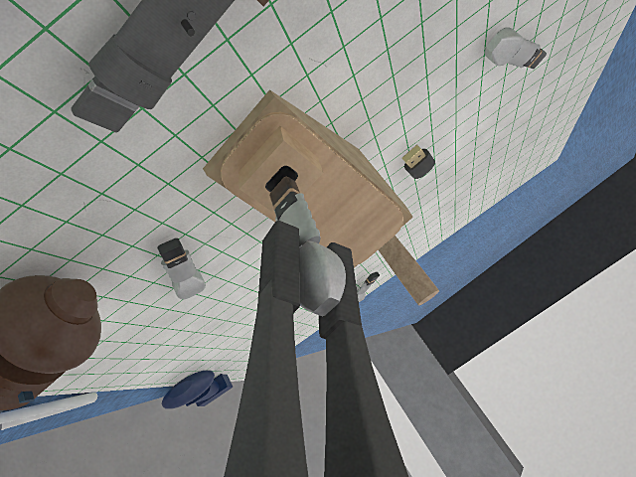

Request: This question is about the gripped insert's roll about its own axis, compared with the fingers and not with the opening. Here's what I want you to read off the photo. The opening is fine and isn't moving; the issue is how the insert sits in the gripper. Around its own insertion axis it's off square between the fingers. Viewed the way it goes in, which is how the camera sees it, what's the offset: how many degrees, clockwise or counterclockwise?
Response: 11.8 degrees clockwise
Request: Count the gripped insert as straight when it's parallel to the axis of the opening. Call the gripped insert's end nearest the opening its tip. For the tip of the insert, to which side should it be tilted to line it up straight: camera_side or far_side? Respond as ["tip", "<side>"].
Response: ["tip", "far_side"]
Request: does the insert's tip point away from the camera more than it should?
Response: no
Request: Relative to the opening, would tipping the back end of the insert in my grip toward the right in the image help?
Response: No
